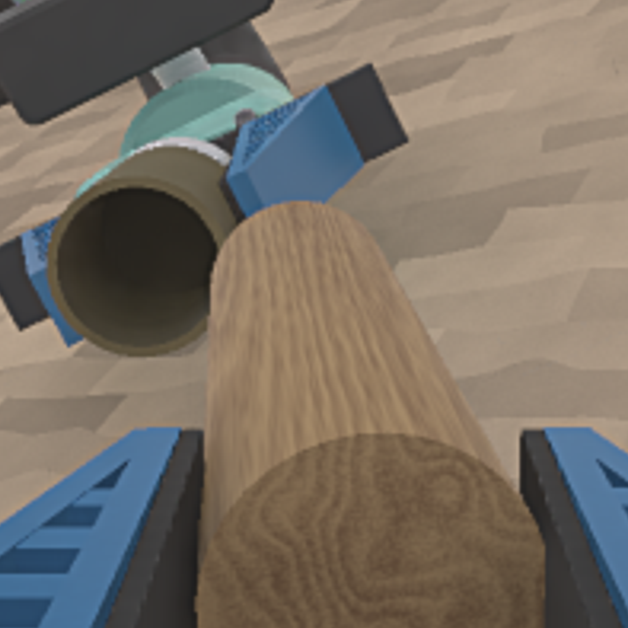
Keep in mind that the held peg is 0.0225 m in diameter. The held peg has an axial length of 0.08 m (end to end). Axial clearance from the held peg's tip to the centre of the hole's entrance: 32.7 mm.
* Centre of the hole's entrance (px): (138, 267)
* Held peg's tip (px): (300, 288)
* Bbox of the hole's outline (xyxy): [56, 187, 220, 347]
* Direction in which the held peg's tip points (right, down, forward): [-0.09, -0.18, 0.98]
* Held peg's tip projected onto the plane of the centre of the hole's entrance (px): (310, 235)
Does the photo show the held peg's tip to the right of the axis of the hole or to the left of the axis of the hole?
Right
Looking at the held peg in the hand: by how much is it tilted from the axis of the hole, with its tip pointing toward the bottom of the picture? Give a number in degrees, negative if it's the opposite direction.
0
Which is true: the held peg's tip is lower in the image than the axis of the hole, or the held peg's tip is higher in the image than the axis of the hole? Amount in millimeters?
Higher, 5.2 mm
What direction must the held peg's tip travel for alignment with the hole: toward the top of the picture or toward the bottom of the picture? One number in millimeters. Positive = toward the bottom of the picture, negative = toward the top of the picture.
5.2
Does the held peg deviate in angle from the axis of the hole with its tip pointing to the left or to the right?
Left
